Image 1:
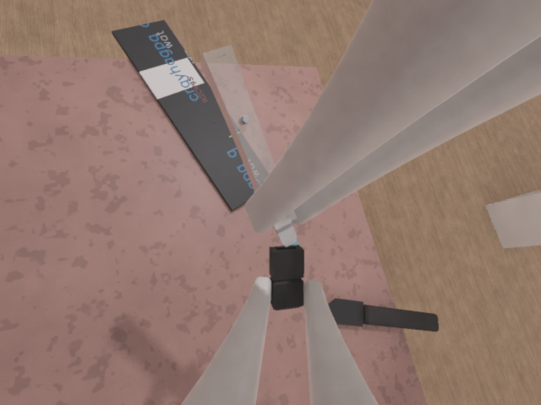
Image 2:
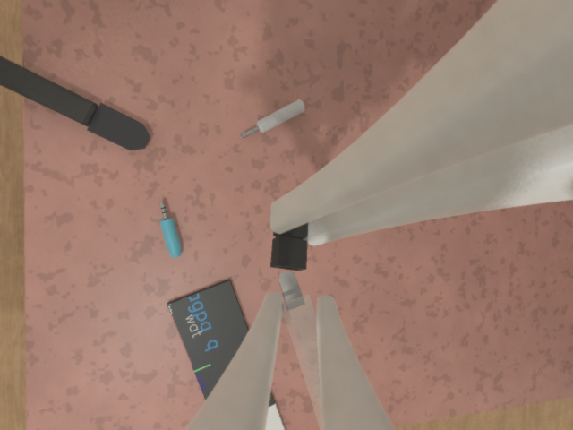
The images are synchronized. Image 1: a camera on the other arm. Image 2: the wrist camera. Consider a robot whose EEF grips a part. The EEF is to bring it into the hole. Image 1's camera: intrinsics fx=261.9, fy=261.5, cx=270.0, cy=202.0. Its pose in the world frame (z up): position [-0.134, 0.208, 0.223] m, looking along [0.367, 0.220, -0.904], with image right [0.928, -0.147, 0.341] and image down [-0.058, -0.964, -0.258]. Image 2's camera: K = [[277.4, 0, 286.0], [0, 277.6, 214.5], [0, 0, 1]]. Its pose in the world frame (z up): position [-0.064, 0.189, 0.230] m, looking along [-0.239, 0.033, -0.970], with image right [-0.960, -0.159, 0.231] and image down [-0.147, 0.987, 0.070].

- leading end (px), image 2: (285, 272)
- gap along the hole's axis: 0.18 cm
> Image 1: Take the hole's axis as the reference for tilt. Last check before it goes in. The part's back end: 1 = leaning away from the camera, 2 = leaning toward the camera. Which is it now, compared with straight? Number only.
2
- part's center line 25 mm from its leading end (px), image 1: (266, 184)
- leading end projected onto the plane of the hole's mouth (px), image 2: (285, 267)
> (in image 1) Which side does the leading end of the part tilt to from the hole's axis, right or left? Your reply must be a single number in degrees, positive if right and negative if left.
20
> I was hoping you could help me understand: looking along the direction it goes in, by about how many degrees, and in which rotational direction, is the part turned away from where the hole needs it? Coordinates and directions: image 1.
7° counterclockwise
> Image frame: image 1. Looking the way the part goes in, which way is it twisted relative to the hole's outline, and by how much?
Counterclockwise, 7°
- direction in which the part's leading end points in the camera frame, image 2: [-0.32, -0.92, 0.23]
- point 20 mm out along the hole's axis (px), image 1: (286, 196)
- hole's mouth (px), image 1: (286, 248)
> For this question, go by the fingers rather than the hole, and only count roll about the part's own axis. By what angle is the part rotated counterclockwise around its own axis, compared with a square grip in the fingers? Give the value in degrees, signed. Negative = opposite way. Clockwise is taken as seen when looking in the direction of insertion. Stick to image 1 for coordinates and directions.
-22
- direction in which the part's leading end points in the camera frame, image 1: [0.36, 0.89, 0.28]
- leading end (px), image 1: (290, 244)
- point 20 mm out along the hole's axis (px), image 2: (285, 325)
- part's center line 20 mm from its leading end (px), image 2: (303, 327)
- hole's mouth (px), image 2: (288, 268)
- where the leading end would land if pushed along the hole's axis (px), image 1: (290, 248)
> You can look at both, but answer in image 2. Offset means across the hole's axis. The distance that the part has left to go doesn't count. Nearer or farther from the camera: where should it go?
farther
